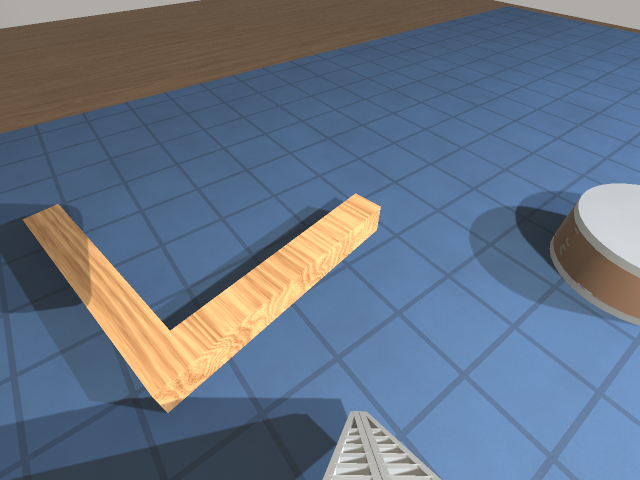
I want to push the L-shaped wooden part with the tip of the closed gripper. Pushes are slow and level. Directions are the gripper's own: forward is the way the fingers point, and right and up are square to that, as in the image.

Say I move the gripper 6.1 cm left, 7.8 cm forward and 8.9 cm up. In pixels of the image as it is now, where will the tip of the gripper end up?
[252, 228]

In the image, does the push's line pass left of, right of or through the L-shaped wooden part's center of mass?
Right of it

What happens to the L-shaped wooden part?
It slides, and turns counterclockwise by about 30° (seen from above).

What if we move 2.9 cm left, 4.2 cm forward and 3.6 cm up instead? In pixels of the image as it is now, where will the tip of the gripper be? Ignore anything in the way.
[296, 319]

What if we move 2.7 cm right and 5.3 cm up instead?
[423, 297]

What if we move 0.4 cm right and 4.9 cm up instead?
[367, 307]

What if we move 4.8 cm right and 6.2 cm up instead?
[472, 277]

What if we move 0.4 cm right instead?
[367, 427]

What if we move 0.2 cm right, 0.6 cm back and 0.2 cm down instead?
[364, 441]
